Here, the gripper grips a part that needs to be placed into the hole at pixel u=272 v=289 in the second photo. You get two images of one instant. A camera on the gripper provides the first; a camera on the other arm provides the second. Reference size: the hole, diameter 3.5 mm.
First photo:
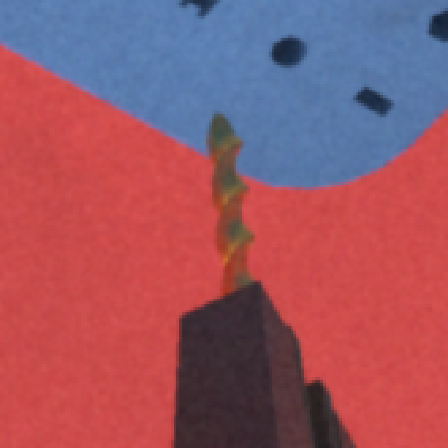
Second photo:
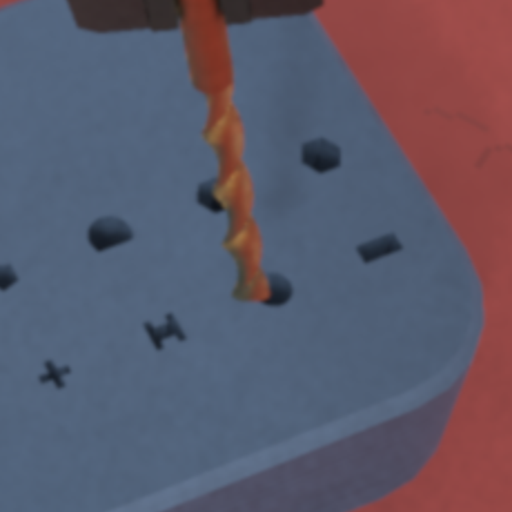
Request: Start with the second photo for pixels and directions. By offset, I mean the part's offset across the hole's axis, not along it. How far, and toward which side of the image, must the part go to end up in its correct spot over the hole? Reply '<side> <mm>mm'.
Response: right 2mm
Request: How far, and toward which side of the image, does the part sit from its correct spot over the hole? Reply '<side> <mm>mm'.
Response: left 2mm
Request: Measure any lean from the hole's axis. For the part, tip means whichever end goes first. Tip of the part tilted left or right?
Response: Right
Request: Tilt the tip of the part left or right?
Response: Left
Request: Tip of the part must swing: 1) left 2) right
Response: 1
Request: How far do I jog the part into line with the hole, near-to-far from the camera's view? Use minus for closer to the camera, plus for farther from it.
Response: +7 mm
